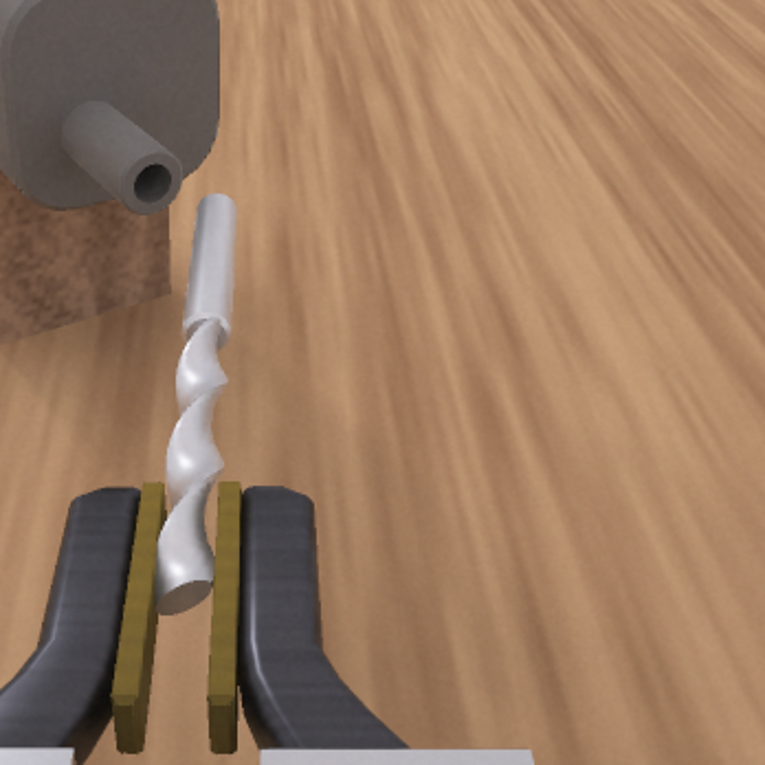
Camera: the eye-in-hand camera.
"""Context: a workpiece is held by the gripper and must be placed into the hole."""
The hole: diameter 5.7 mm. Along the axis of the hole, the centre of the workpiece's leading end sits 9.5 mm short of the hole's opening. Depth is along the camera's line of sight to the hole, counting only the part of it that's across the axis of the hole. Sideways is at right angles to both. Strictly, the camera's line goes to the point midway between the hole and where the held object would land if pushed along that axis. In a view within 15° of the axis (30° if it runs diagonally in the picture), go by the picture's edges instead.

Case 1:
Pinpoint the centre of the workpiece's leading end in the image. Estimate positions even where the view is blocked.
[217, 210]

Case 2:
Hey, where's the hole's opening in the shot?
[152, 183]

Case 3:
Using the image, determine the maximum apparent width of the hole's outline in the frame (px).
42 px

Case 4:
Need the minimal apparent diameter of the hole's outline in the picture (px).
34 px

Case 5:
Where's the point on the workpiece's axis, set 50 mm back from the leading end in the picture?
[196, 444]

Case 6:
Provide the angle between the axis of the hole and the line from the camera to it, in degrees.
36.5°

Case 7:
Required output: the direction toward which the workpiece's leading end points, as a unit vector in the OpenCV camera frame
[0.03, -0.46, 0.89]

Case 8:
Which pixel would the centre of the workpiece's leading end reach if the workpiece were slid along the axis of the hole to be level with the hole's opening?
[182, 182]

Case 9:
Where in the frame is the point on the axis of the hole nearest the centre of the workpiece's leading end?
[186, 212]

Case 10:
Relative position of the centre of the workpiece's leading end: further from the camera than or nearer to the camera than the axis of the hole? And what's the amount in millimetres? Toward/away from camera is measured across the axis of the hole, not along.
further, 3.7 mm

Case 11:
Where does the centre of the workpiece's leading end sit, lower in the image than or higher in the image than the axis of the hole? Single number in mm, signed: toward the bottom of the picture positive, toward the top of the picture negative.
-2.7

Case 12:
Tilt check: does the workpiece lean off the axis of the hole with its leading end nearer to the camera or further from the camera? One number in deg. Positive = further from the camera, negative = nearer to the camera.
+24.7

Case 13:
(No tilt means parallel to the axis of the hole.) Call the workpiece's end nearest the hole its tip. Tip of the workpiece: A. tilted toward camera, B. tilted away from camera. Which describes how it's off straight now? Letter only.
B

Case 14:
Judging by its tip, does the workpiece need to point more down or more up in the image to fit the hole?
down
